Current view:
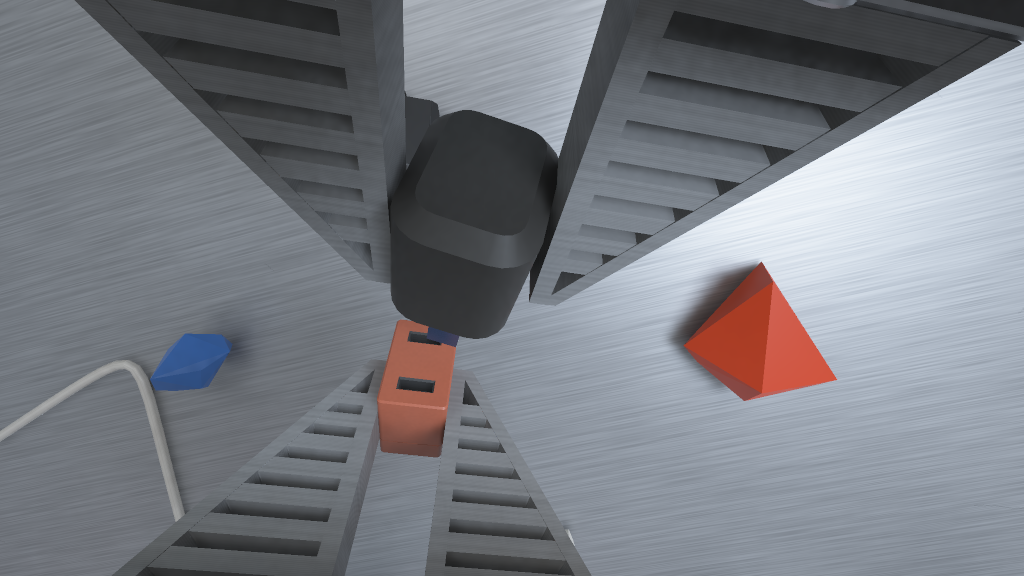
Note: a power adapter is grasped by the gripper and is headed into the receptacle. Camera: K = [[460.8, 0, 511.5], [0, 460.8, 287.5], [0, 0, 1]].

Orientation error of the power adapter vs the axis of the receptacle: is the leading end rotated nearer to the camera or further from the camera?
further
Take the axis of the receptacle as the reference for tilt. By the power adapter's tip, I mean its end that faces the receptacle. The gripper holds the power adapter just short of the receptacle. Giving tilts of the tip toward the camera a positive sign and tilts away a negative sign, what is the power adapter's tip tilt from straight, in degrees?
-12.6°
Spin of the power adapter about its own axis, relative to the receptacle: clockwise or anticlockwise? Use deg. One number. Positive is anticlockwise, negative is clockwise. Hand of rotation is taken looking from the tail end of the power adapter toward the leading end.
-8.8
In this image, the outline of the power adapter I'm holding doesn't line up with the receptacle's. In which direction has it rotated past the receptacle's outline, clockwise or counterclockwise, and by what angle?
Clockwise, 8.8°.
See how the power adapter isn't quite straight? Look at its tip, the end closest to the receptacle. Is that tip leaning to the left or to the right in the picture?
Left
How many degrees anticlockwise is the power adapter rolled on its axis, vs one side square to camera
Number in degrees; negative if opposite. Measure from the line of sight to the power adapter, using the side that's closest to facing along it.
-4.9
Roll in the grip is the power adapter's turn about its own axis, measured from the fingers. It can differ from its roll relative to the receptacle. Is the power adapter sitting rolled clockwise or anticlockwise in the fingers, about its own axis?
clockwise
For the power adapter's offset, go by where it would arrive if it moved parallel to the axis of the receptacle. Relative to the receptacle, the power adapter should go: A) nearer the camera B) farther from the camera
A
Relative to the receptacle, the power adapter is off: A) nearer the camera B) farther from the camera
B
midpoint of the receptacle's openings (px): [420, 360]
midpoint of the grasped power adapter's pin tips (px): [451, 314]
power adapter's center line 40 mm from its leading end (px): [481, 185]
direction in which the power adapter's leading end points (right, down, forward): [-0.22, 0.51, 0.83]
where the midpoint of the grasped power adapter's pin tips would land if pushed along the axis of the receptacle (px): [447, 347]
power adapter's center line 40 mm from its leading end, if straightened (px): [471, 146]
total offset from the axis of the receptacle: 0.007 m
